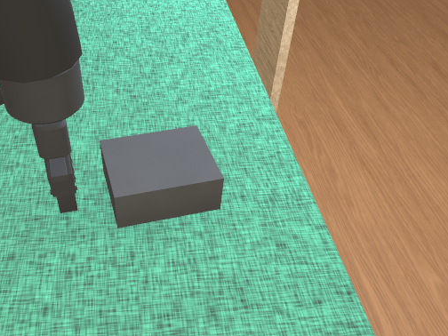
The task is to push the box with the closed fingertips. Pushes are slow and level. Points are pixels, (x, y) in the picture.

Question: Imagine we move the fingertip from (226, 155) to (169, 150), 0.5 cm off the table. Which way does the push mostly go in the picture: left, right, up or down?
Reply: left

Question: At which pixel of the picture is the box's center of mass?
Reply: (159, 174)

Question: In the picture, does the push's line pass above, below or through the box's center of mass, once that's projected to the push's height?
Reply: Above it

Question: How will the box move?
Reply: It slides, and turns counterclockwise by about 25° (seen from above).
